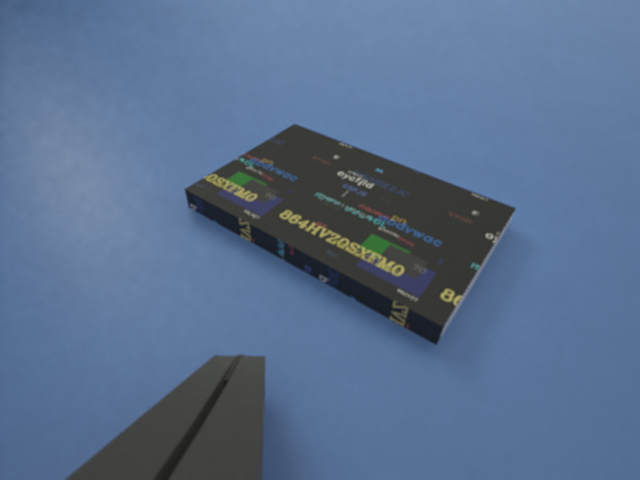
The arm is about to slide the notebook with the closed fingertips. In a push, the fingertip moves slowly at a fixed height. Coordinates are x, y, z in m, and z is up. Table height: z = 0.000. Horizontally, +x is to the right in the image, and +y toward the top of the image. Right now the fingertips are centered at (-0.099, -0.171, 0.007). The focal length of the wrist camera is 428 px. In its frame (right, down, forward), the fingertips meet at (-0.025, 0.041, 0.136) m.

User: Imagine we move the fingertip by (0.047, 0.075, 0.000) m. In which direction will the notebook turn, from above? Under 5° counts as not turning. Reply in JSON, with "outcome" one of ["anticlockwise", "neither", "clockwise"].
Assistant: {"outcome": "anticlockwise"}

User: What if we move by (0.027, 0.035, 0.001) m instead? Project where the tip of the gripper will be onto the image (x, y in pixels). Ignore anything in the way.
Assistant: (323, 286)
